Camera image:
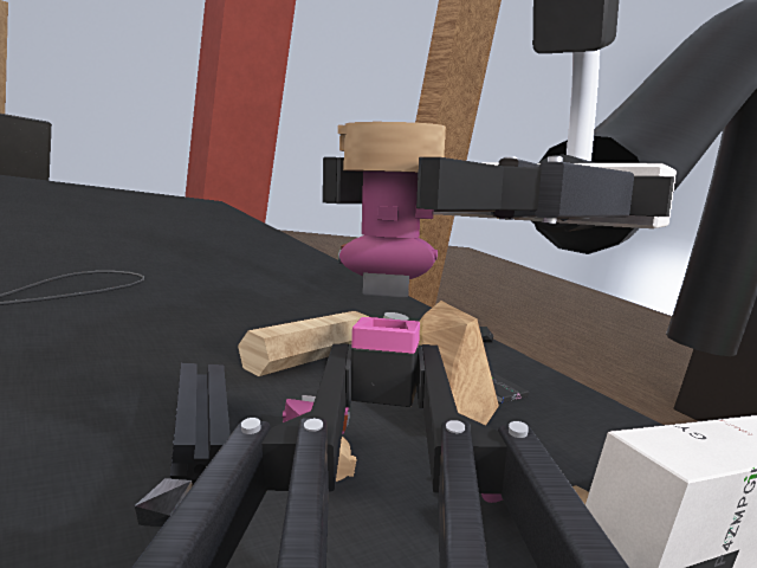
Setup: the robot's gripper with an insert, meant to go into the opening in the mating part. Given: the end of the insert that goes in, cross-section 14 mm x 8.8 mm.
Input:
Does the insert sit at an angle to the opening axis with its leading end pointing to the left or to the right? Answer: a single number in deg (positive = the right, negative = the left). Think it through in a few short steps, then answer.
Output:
Leading end at x=387, y=293
50 mm back along its center line: x=394, y=127
If it were straight, that would be at x=394, y=127
The difference has a component of 0.1 px to the left
At about 3.4 px/mm, that's 0.1 / 3.4 = 0.0 mm
Its rear end leans asin(0.0 / 50) = 0° that way
Answer: 0
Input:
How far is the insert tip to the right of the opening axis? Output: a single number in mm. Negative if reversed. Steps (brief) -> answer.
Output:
Leading end at x=387, y=293, opening at x=387, y=323
Gap along the axis ≈ 9.5 mm
Pushed straight in, it lands at x=386, y=323
Its miss has a component of 0.8 px to the left
Scale that way ≈ 3.18 px/mm
Offset = 0.8 / 3.18 = 0.3 mm
Answer: -0.3
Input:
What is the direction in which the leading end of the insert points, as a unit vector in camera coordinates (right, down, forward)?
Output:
[-0.04, 0.98, 0.18]
